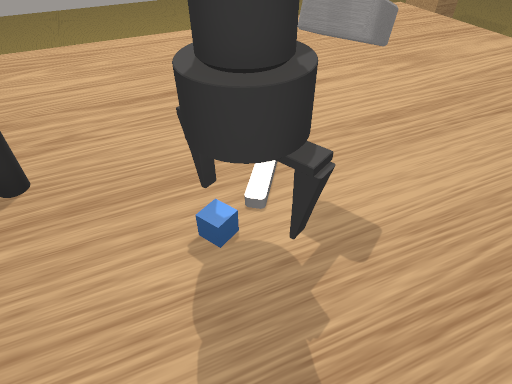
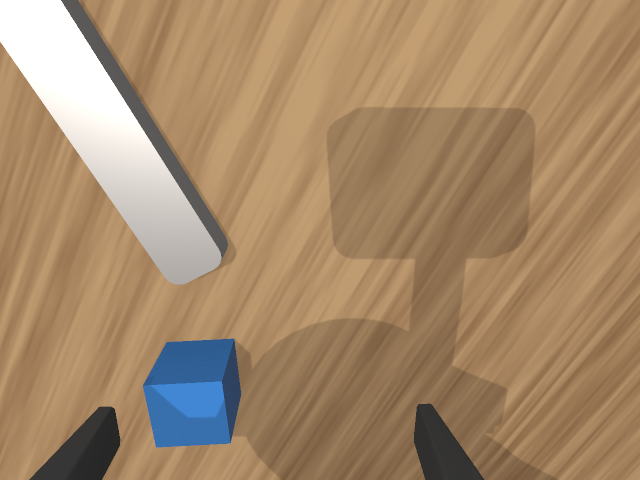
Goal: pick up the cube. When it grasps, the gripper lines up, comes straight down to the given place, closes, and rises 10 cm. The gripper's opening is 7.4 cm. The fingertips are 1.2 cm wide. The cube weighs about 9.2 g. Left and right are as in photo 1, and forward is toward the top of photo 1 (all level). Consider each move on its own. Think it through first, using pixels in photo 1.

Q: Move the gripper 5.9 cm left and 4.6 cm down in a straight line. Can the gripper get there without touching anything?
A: Path of the gripper's tip: [249, 206] to [173, 250]
Height above the table: 3.5 cm to -1.1 cm
After 5.7 cm, a finger hits the table at [230, 262].
Answer: No.

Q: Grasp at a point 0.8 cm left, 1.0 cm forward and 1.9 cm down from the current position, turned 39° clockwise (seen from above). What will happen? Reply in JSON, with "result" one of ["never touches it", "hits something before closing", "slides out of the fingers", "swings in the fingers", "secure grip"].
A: Open fingertips: [232, 184] and [248, 254]
Their height above the table: 1.6 cm
Way in: clear.
The fingers overlap it by 0.6 cm from their tips.
They meet a corner or a slope.
That's too steep for friction to hold.
Answer: {"result": "slides out of the fingers"}
